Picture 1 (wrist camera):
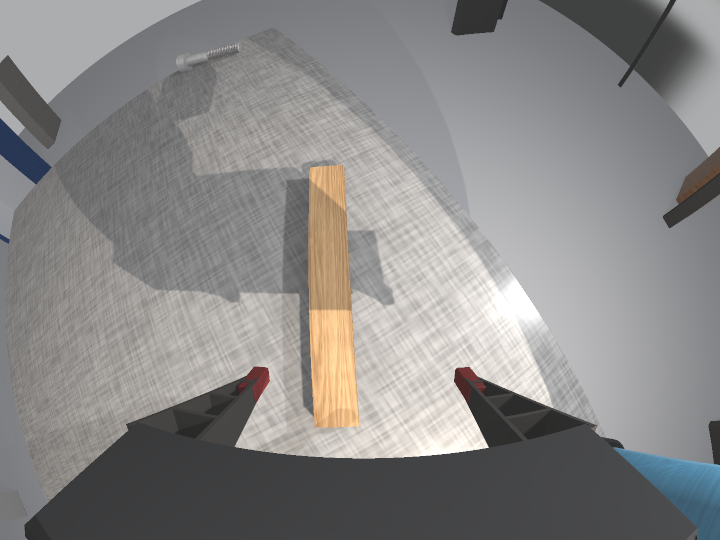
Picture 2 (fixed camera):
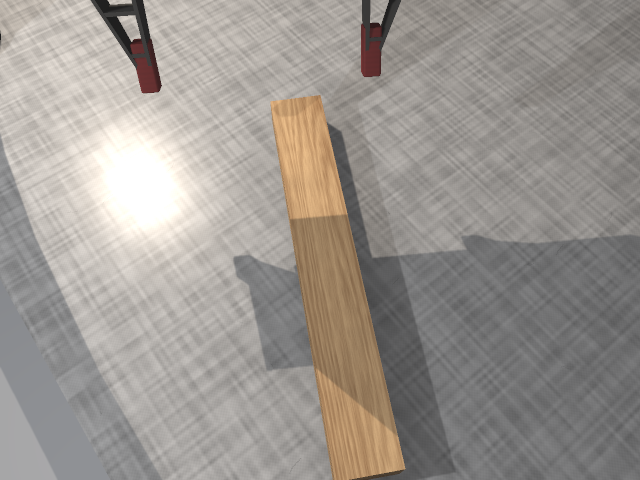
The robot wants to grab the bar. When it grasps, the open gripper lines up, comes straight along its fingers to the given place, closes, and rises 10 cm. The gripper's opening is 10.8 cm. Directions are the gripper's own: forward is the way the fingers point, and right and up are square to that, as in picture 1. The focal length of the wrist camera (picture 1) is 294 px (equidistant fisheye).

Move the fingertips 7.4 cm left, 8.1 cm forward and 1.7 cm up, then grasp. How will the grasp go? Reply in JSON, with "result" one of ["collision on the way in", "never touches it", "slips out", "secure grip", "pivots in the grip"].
{"result": "collision on the way in"}
